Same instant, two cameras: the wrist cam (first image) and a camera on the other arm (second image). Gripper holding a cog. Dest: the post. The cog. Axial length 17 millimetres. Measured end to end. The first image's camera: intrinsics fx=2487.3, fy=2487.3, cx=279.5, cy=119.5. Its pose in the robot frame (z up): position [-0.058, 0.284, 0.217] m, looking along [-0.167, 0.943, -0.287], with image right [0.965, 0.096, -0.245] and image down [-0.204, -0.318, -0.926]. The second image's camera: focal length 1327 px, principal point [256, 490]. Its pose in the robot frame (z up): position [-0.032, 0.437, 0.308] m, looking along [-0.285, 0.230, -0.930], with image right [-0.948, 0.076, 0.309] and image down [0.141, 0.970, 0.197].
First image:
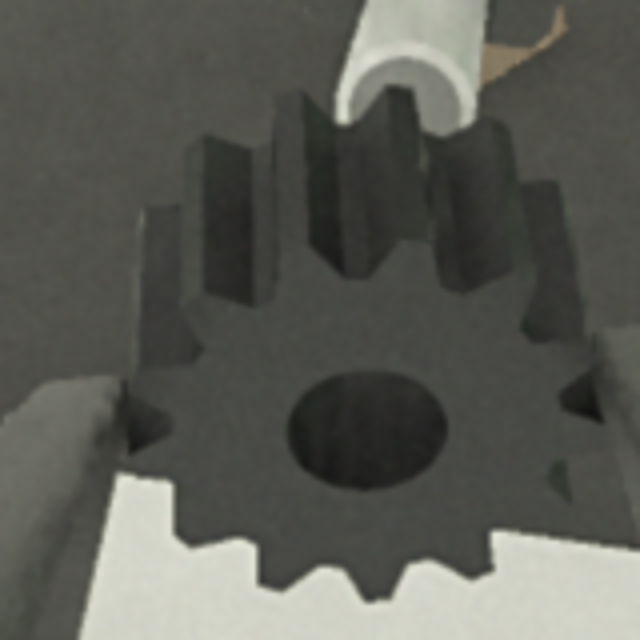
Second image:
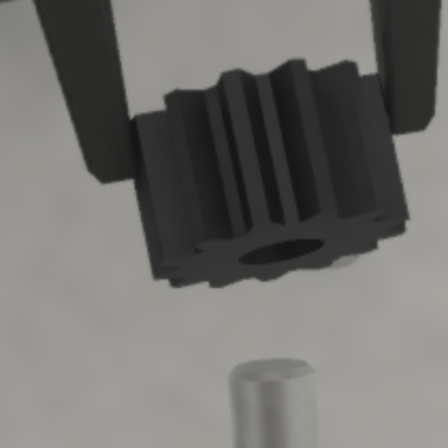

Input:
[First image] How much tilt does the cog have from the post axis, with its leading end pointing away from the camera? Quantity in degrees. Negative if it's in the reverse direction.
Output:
-17.0
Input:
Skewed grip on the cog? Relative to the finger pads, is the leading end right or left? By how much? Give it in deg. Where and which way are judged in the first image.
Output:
right, 0.1 degrees
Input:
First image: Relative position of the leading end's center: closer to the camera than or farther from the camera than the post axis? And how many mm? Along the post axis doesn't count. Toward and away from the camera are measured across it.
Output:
farther, 8.3 mm
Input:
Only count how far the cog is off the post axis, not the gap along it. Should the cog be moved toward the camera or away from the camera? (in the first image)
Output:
toward the camera
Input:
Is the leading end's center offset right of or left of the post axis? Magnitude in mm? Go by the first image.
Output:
left, 1.1 mm
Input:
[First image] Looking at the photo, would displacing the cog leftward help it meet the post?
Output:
No
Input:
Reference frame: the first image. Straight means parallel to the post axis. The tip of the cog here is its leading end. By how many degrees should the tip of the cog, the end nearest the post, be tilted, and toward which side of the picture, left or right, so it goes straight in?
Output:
10.3° to the right
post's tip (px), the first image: [404, 111]
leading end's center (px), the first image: [355, 266]
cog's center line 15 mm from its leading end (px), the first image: [365, 409]
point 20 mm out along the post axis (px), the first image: [387, 194]
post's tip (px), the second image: [270, 365]
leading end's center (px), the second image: [281, 252]
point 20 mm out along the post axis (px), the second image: [260, 188]
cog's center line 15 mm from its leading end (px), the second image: [256, 130]
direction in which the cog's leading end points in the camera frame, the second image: [0.20, 0.98, -0.05]
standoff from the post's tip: 12.0 mm
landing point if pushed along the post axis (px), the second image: [287, 352]
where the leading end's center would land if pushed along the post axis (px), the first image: [367, 212]
